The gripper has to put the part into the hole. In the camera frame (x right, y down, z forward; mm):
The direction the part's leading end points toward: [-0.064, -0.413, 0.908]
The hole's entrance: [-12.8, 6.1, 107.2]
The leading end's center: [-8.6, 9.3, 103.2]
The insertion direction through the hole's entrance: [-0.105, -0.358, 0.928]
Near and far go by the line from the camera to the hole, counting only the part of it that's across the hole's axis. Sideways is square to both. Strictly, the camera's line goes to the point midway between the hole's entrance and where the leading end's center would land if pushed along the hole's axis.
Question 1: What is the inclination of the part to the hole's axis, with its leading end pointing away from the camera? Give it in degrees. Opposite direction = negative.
-3

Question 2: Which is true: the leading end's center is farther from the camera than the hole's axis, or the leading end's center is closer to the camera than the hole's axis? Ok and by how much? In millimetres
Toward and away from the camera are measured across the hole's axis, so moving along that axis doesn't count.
1.5 mm farther

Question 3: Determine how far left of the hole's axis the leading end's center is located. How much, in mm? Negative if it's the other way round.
-3.7

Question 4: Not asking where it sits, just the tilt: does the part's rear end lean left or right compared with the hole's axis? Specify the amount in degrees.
2° left
